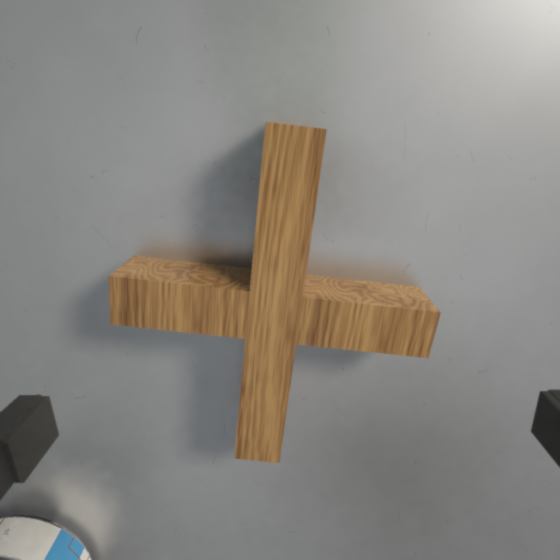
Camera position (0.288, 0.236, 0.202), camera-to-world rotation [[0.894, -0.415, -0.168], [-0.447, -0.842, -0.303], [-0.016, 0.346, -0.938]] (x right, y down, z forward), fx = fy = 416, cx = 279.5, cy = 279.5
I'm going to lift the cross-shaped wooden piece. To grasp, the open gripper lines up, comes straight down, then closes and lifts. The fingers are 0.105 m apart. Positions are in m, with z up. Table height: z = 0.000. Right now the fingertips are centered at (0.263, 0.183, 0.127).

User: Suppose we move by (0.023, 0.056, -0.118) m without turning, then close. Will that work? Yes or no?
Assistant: Yes

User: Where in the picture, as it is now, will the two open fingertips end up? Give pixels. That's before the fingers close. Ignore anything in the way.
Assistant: (159, 125) and (401, 119)

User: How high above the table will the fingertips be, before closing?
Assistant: 0.009 m
